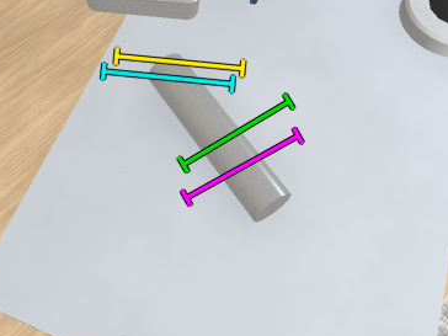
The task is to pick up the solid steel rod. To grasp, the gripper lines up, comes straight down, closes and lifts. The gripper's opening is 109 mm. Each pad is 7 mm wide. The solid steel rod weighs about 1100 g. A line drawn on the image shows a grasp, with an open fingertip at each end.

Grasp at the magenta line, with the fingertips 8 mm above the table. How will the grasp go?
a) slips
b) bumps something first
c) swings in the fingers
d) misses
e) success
c
